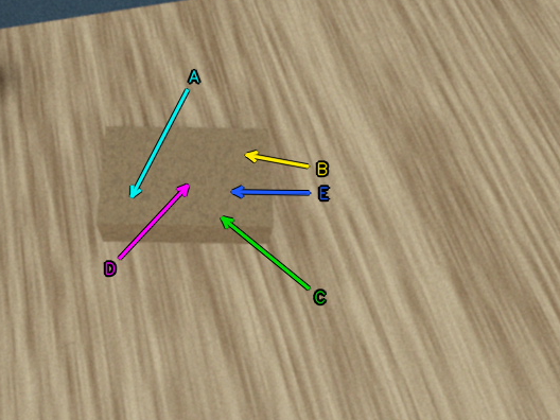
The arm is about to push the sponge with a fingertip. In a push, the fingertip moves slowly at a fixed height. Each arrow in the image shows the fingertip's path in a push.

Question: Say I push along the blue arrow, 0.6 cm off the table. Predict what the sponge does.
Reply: It slides along with almost no turn.
